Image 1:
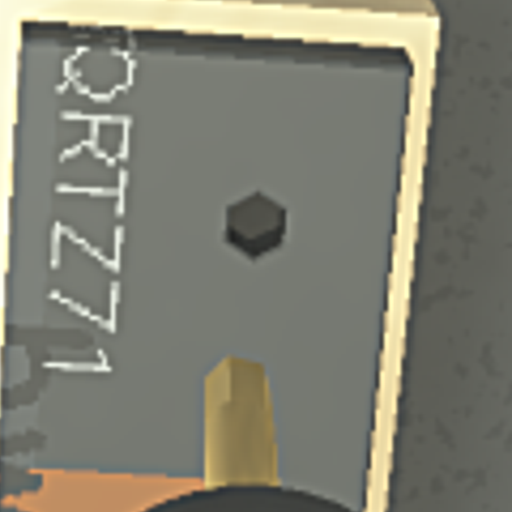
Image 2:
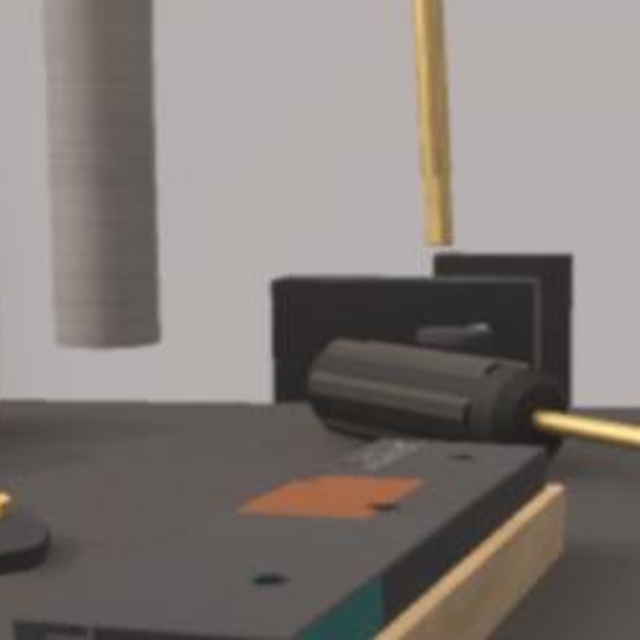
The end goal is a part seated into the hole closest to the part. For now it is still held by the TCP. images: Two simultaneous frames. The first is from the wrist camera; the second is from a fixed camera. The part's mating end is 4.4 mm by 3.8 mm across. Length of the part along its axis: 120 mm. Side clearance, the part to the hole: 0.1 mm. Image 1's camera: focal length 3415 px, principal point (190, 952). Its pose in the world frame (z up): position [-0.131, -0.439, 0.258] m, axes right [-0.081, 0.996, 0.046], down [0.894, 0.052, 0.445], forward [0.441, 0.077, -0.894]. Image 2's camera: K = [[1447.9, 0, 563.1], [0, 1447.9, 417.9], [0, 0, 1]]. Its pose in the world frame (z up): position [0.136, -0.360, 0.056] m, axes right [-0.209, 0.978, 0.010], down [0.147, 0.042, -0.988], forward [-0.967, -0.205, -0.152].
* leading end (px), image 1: (238, 386)
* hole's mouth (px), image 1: (257, 226)
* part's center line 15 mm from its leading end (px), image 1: (240, 460)
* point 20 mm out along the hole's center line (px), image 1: (276, 303)
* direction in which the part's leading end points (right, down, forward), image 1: [0.00, -0.44, 0.90]
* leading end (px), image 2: (440, 245)
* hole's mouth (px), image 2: (464, 456)
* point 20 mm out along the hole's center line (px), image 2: (464, 323)
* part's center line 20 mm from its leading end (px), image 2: (433, 105)
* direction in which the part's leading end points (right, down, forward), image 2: [0.04, 0.99, 0.14]
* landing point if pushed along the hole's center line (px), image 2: (440, 458)
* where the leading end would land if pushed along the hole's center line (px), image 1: (212, 256)
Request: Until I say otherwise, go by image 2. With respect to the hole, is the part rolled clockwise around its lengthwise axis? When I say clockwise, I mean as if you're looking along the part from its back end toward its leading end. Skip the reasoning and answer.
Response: no
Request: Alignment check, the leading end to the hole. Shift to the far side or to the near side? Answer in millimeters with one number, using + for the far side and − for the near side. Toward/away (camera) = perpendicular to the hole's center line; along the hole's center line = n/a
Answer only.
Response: +1.4
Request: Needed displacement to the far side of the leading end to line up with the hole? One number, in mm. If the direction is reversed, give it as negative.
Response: +1.4
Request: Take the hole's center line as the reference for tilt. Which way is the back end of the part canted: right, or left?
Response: It's canted left.
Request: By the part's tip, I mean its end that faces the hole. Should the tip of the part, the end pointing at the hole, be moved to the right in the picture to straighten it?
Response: No
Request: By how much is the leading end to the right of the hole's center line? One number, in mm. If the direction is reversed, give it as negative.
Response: -3.6
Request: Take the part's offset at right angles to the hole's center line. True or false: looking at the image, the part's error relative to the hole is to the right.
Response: False
